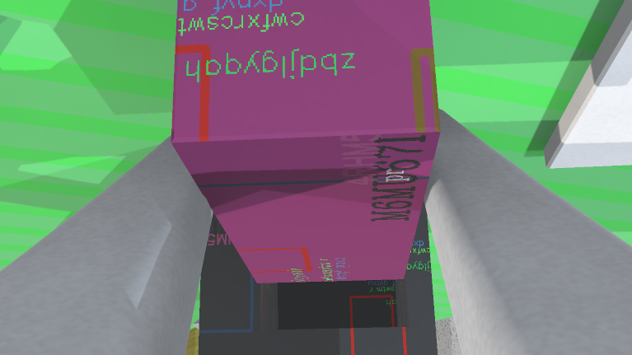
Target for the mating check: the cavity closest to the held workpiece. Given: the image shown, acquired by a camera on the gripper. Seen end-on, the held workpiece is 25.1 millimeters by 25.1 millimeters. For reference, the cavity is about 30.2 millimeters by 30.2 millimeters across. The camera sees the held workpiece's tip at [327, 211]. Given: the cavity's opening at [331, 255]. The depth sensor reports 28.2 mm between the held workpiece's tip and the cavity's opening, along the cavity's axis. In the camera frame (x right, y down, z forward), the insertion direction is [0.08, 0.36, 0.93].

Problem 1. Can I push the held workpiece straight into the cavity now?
Yes. It's lined up and straight, so slide it straight in.
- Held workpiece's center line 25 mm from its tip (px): [321, 164]
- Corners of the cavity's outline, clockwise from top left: [260, 189], [399, 184], [409, 326], [260, 330]
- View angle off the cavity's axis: 14°
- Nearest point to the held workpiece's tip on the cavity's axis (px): [327, 218]
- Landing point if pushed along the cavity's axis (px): [332, 249]
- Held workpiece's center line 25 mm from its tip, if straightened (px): [322, 163]
